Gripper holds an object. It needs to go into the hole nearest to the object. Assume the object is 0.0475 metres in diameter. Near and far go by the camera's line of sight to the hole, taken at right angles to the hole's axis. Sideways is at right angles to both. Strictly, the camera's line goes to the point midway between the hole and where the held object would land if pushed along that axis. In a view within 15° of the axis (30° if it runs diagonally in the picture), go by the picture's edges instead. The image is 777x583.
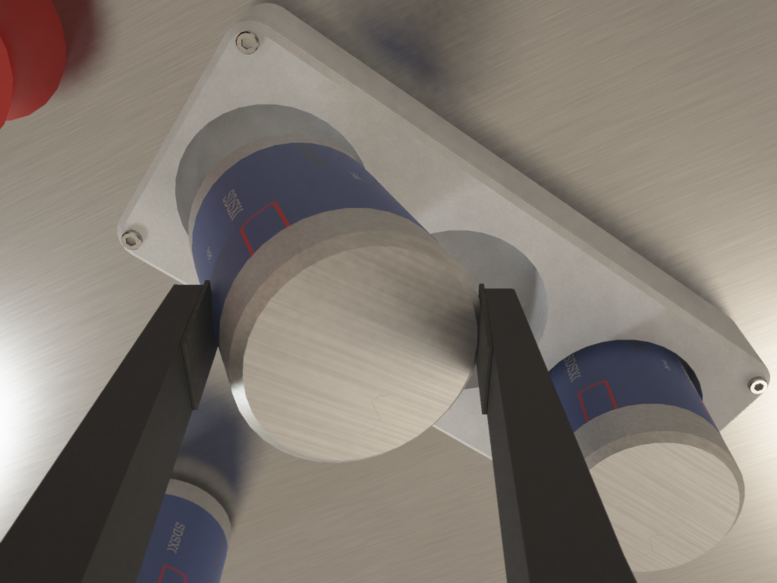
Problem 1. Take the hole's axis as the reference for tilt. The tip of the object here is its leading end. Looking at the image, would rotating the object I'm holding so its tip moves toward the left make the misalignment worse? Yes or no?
Yes
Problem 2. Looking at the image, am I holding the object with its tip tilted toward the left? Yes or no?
Yes
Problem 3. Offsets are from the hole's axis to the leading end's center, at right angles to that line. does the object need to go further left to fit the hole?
yes
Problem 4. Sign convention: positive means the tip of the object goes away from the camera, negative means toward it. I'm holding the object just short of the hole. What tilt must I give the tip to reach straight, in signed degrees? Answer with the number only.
-9
